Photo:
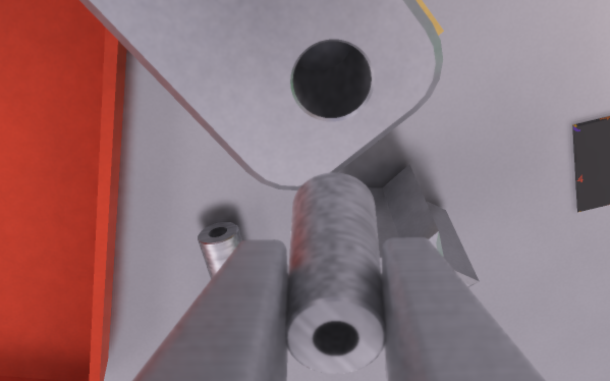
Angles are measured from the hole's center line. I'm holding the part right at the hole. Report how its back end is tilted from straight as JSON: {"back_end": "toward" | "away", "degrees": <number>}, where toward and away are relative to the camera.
{"back_end": "away", "degrees": 3.5}
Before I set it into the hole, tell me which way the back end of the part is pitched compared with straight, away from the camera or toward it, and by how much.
Away from the camera by 3.5°
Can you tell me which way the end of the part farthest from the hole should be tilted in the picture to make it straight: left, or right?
Right
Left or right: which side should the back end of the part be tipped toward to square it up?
Right
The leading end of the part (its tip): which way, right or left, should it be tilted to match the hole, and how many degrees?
Left, 6.3°
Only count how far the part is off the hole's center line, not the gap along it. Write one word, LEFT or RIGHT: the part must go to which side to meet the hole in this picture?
RIGHT
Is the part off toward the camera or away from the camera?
away from the camera
